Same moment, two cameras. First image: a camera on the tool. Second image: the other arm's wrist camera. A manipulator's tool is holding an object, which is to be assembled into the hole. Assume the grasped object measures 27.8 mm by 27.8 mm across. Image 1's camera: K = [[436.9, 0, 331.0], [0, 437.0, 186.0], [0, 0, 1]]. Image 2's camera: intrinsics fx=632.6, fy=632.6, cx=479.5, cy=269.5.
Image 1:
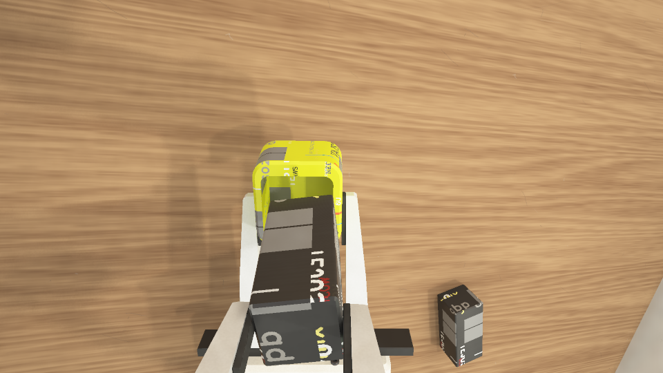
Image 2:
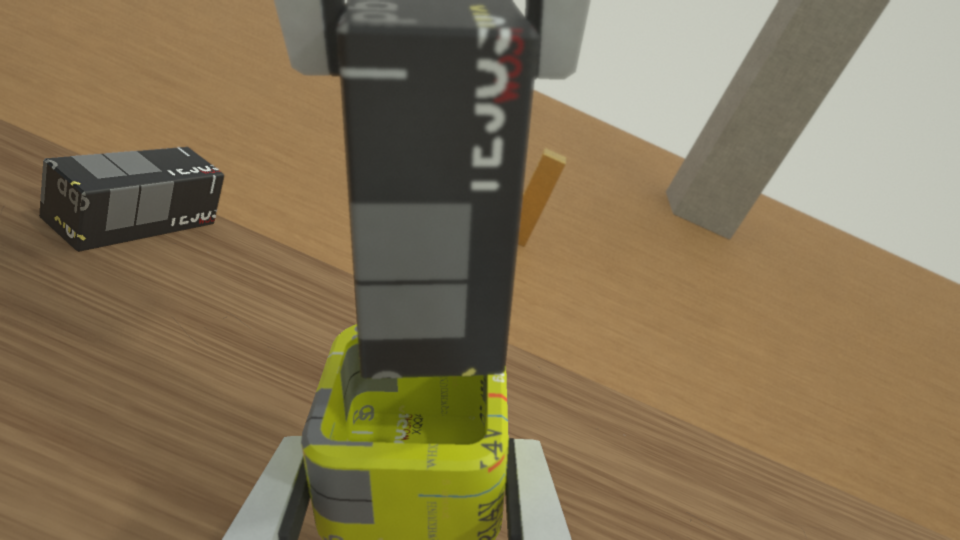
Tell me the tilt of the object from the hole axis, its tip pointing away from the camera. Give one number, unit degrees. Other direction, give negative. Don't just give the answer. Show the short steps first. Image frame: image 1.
Tip at (305, 223)
50 mm back along its center line: (300, 303)
If it were straight, that would be at (296, 300)
The difference has a component of 2.6 px away from the camera
At about 2.23 px/mm, that's 2.6 / 2.23 = 1.2 mm
Its rear end leans asin(1.2 / 50) = 1° that way, so its tip points toward the camera
Answer: -1

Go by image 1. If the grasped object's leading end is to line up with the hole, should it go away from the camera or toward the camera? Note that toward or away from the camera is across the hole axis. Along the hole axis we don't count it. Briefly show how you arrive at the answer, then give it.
Image 1: tip at (305, 223), hole at (297, 208)
Image 2: tip at (431, 333), hole at (411, 384)
Let g be the gap along the axis, d the offset away from image 1's camera, and s the offset to the right in image 1
s ≈ 4.5 mm
In image 1 it looks 6.1 mm out along the axis: 0.5 g + 0.86 d - 0.02 s = 6.1
In image 2 it looks 10.3 mm out along the axis: 0.74 g - 0.64 d - 0.18 s = 10.3
Solving: g = 14.1 mm, d = -1.0 mm
Answer: away

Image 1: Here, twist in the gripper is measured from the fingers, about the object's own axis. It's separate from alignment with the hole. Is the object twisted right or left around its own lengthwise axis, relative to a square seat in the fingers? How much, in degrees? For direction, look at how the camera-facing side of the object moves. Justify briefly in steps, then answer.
Across its tip, its midline runs from (276, 226) to (334, 220)
Square in the fingers, that would run from (276, 223) to (334, 223)
So it's rolled about 7° left
Answer: left, 7°

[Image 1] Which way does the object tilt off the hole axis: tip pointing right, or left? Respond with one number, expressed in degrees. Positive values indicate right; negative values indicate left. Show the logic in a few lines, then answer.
Tip at (305, 223)
50 mm back along its center line: (300, 303)
If it were straight, that would be at (296, 300)
The difference has a component of 4.5 px right
At about 2.89 px/mm, that's 4.5 / 2.89 = 1.6 mm
Its rear end leans asin(1.6 / 50) = 2° that way, so its tip points left
Answer: -2

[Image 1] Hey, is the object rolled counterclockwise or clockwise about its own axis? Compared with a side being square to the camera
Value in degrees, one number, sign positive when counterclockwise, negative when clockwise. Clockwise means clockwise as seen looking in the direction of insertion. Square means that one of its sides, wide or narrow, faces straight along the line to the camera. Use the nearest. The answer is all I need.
11

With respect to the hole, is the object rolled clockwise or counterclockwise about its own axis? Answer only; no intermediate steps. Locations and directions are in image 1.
counterclockwise

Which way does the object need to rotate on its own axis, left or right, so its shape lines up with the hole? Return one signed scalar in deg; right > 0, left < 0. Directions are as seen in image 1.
7
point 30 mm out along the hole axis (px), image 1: (292, 244)
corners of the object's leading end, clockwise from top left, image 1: (271, 201), (331, 195), (337, 244), (281, 249)
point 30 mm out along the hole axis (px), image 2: (406, 268)
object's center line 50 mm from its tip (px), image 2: (434, 98)
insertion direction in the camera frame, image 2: [-0.03, 0.85, 0.53]
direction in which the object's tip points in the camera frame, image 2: [-0.05, 0.83, 0.55]
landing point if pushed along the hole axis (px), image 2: (431, 384)
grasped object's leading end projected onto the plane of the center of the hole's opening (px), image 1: (307, 207)
